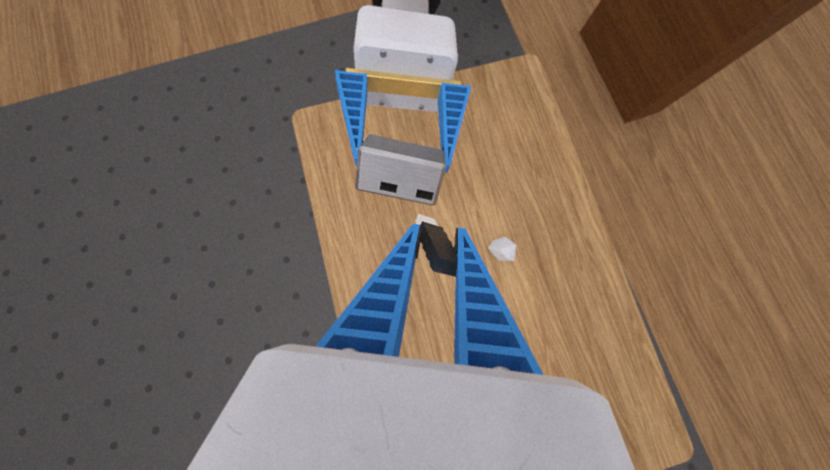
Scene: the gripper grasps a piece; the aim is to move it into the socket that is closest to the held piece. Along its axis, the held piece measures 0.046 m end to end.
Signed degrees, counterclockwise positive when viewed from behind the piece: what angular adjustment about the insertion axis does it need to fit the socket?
+12
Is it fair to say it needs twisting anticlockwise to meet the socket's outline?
Yes
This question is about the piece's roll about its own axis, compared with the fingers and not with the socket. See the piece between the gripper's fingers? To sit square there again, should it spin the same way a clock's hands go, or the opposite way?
It should spin the opposite way to a clock's hands, by 22°.
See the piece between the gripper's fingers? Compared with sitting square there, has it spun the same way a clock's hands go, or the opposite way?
It has spun the same way as a clock's hands, by 22°.
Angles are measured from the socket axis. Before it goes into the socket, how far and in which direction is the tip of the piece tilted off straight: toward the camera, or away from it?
5° away from the camera
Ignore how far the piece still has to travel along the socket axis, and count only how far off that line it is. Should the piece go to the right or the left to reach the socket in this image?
The left
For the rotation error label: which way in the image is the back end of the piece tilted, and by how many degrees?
Right, 14°
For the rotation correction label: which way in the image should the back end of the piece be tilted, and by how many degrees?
Left, 14°
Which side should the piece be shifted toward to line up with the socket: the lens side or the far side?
the lens side
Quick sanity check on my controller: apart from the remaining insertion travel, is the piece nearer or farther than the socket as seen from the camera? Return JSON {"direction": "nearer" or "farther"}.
{"direction": "farther"}
